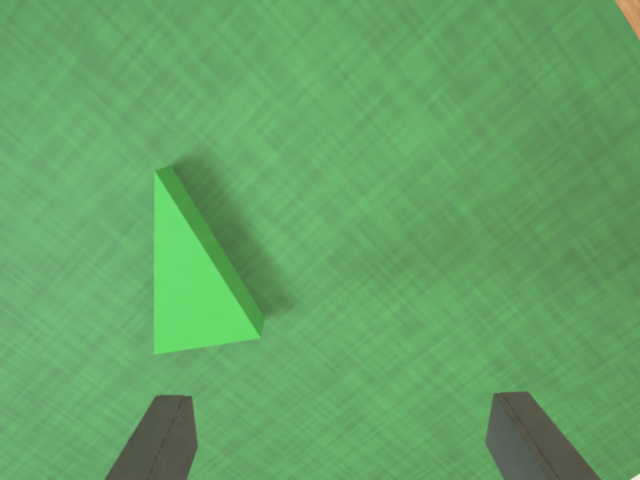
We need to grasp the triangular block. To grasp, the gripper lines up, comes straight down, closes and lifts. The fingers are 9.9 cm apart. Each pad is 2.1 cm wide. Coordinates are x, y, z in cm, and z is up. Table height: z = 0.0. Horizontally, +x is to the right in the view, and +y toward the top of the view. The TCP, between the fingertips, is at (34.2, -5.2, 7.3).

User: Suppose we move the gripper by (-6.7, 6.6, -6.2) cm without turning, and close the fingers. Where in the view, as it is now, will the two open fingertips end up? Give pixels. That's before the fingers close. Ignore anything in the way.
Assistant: (63, 190) and (294, 190)

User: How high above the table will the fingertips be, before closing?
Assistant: 1.1 cm

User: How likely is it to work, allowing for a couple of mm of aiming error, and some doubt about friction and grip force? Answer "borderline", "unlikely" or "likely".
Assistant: likely
